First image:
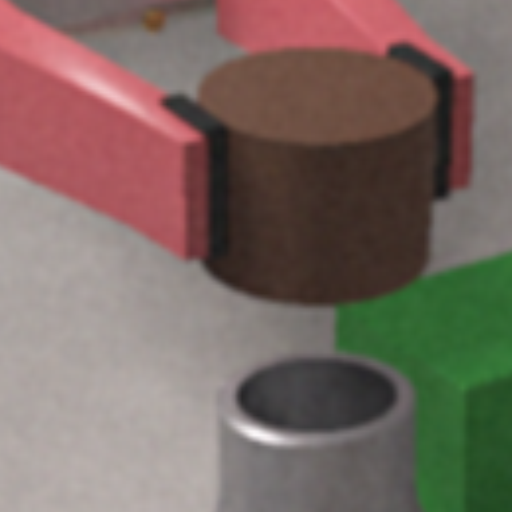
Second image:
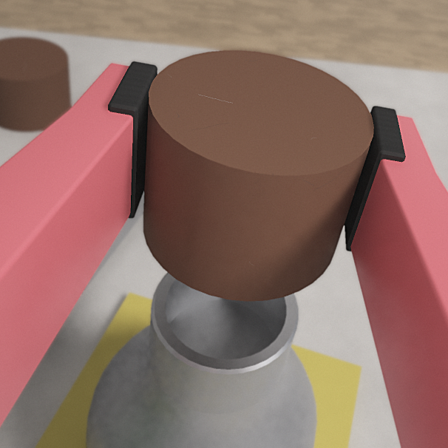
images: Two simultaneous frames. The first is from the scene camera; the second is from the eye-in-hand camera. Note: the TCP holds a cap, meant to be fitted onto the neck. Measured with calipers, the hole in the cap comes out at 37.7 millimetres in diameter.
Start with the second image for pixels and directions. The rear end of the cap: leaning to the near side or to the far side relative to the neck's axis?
Far side
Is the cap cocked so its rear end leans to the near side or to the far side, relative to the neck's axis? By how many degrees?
Far side, 2 deg
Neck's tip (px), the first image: (316, 394)
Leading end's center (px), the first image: (314, 253)
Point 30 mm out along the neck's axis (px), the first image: (314, 246)
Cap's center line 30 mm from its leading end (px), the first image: (316, 100)
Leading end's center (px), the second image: (242, 225)
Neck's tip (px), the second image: (227, 305)
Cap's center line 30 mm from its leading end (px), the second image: (264, 110)
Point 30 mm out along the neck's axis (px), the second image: (243, 221)
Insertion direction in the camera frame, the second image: [-0.21, 0.76, 0.62]
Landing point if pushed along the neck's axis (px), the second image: (227, 305)
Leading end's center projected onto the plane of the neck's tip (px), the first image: (316, 394)
